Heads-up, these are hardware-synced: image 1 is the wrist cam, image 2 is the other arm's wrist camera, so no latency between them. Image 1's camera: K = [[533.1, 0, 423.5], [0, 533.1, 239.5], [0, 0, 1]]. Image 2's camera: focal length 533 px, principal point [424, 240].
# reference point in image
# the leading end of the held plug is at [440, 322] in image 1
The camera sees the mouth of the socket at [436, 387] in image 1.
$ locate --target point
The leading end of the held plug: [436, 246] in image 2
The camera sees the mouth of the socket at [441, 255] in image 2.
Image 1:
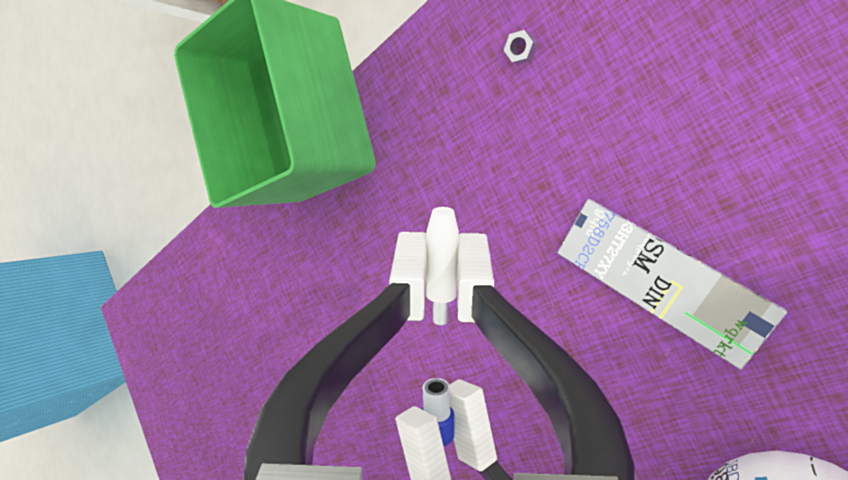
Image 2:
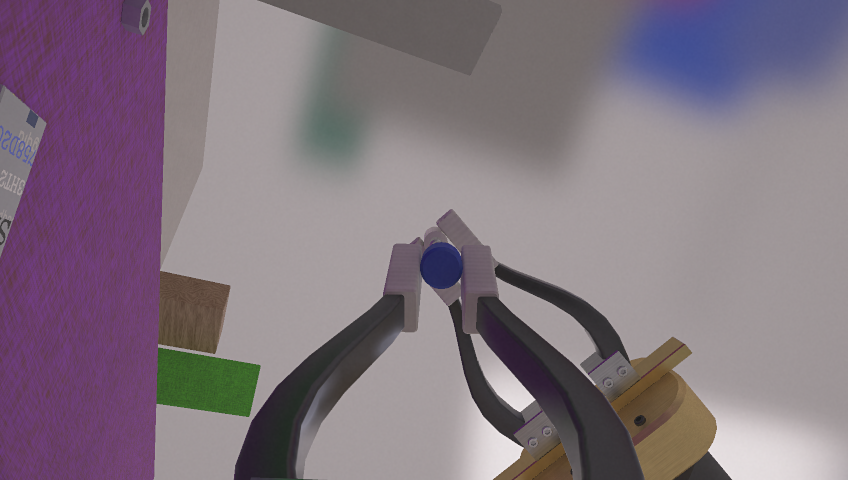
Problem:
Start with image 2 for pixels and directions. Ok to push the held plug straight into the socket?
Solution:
Not yet. Move the held plug 2.2 mm right and 0.9 mm toward the top of the picture. Then push it straight in.
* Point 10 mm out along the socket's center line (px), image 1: [435, 365]
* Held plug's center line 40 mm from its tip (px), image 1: [443, 214]
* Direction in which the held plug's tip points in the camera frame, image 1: [0.00, 0.90, 0.43]
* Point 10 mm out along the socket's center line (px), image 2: [441, 251]
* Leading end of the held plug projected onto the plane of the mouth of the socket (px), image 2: [435, 258]
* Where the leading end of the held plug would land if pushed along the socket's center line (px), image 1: [442, 386]
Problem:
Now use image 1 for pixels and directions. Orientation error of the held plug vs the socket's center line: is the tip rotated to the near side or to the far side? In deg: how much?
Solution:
0 degrees
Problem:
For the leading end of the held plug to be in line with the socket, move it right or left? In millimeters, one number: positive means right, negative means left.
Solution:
-2.3
